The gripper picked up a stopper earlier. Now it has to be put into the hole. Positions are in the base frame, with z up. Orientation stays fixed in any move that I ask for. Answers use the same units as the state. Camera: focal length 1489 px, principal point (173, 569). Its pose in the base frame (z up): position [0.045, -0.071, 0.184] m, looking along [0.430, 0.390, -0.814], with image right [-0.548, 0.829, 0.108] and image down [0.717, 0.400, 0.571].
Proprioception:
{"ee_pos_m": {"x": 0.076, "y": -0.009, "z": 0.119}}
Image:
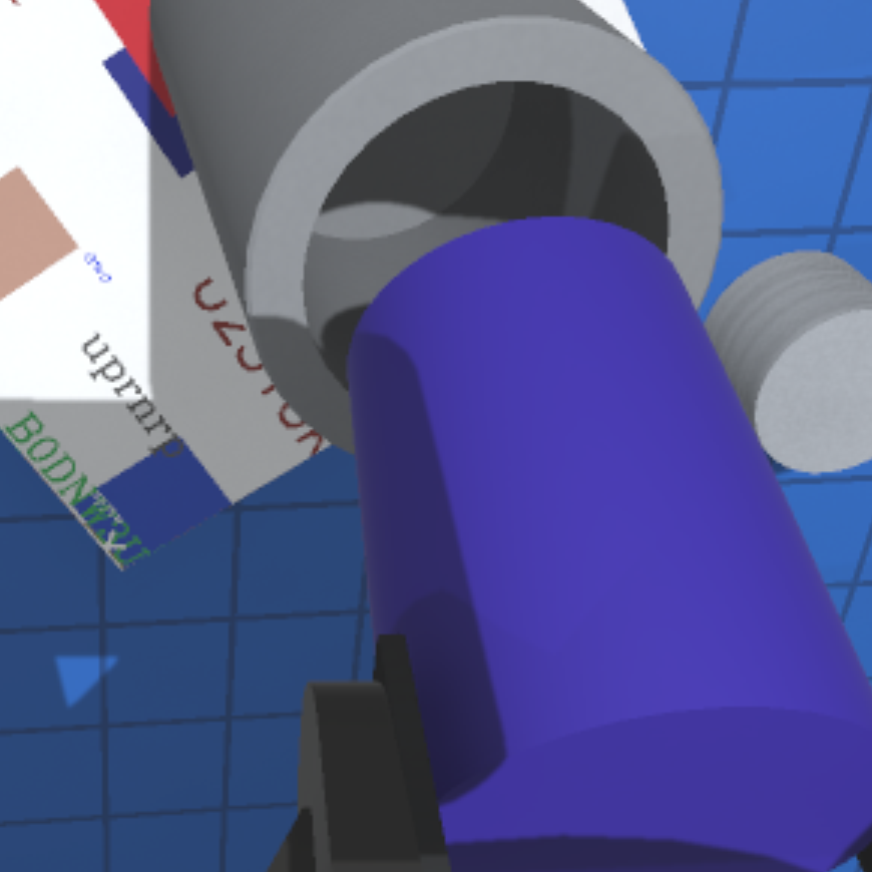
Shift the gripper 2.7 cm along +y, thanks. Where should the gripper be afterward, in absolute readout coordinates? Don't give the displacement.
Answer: {"x": 0.076, "y": 0.018, "z": 0.119}
